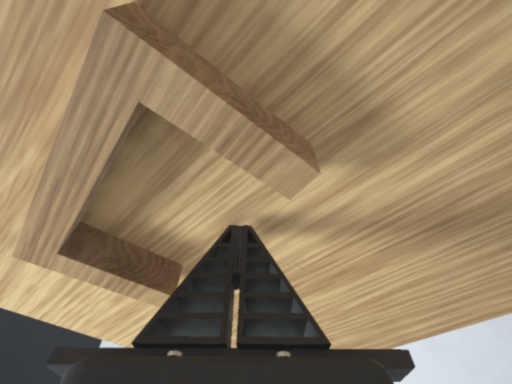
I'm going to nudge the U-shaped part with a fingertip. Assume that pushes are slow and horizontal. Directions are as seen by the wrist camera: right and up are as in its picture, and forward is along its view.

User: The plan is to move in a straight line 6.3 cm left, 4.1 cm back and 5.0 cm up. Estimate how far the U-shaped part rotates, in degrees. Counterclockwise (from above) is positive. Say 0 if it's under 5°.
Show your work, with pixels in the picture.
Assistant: The push goes from [240, 234] to [67, 118].
In the picture, it goes mostly left.
The center of mass is at [127, 191]. Projected to the push's height, it's at [130, 185].
The push's line passes above the center of mass.
Pushing left, above the center of mass, turns it counterclockwise.
Answer: 12
